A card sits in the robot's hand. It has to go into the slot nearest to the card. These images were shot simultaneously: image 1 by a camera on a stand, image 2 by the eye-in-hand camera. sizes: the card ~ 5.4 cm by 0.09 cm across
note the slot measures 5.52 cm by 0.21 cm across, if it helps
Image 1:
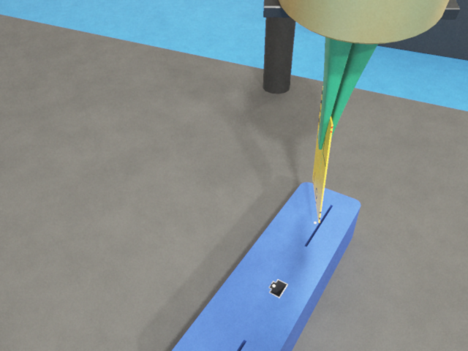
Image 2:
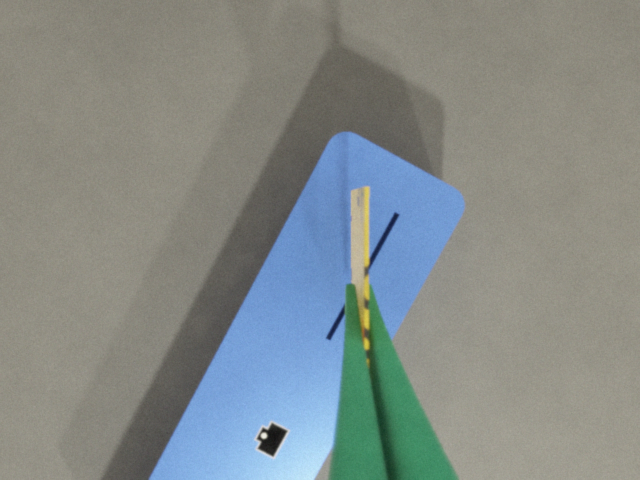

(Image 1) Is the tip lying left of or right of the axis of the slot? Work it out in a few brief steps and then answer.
Tip at [315, 199], slot at [319, 224]
Gap along the axis ≈ 22.5 mm
Pushed straight in, it lands at [312, 219]
Its miss has a component of 7.7 px left
Scale that way ≈ 1.22 px/mm
Offset = 7.7 / 1.22 = 6.3 mm
Answer: left
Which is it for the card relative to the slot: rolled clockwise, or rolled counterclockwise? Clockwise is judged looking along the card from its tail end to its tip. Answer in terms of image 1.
counterclockwise
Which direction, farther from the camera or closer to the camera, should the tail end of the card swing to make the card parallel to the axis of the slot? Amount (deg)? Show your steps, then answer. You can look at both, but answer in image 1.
Tip at [315, 199]
30 mm back along its center line: [319, 170]
If it were straight, that would be at [320, 170]
The difference has a component of 0.2 px farther from the camera
At about 0.8 px/mm, that's 0.2 / 0.8 = 0.2 mm
Its tail end leans asin(0.2 / 30) = 0° that way
Answer: 0 degrees
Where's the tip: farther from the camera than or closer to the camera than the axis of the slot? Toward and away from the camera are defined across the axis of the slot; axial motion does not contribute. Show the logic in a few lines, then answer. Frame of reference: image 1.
Tip at [315, 199], slot at [319, 224]
Gap along the axis ≈ 22.5 mm
Pushed straight in, it lands at [312, 219]
Its miss has a component of 4.0 px farther from the camera
Scale that way ≈ 0.84 px/mm
Offset = 4.0 / 0.84 = 4.8 mm
Answer: farther
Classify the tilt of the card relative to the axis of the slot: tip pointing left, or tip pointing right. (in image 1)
right
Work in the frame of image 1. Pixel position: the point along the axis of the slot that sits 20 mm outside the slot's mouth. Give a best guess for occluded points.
[322, 207]
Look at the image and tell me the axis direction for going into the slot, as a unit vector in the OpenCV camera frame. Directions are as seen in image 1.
[0.01, 0.78, 0.63]
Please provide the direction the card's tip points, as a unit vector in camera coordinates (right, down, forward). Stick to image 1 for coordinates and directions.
[0.04, 0.79, 0.62]
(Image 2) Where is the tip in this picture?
[352, 270]
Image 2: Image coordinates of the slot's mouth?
[362, 277]
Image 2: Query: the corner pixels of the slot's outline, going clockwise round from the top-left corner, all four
[394, 212], [399, 215], [330, 340], [325, 337]
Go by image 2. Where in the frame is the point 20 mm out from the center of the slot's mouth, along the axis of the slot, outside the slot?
[366, 286]
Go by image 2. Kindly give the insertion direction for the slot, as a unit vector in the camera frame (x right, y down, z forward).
[0.00, -0.09, 1.00]
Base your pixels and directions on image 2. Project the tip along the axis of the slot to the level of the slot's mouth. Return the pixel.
[348, 261]
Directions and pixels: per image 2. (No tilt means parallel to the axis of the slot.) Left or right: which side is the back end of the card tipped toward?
Left
